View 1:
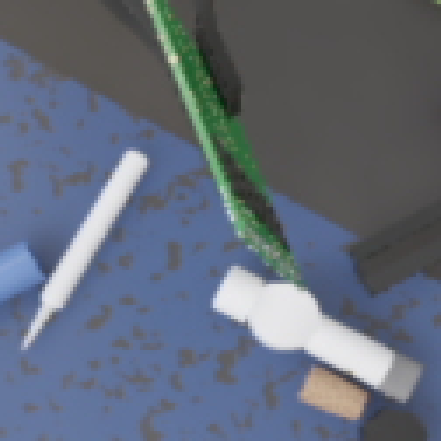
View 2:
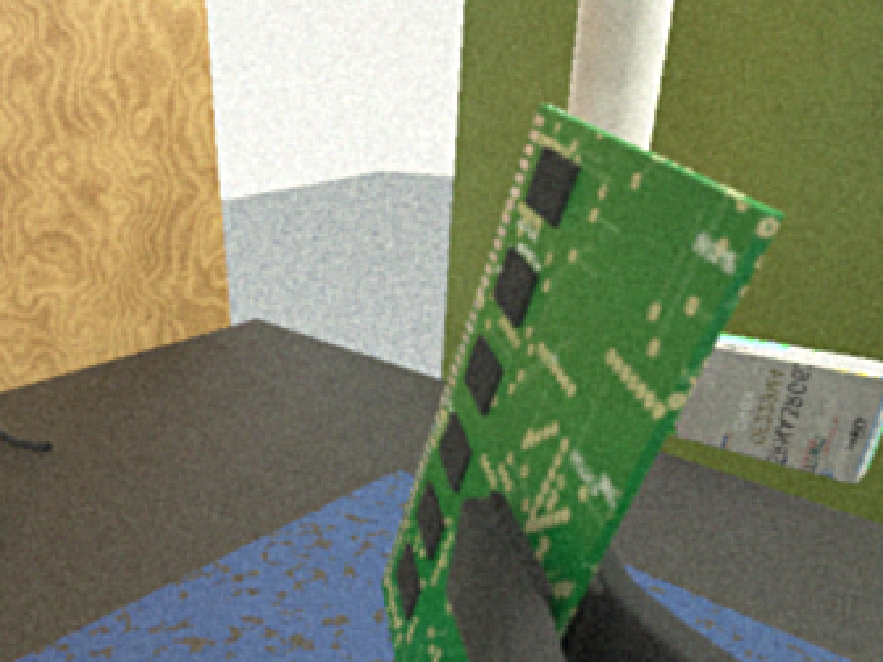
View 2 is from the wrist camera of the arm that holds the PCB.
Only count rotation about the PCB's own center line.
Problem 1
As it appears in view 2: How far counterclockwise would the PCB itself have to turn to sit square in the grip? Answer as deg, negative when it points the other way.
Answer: +9
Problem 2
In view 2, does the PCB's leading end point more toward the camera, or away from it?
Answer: Away
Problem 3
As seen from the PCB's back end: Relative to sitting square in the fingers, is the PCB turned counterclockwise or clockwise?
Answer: Clockwise
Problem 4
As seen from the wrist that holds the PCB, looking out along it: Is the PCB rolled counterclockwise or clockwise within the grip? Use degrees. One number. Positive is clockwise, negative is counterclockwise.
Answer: +9
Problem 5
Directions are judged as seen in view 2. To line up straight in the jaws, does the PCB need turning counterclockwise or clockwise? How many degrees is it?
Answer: 9 degrees counterclockwise
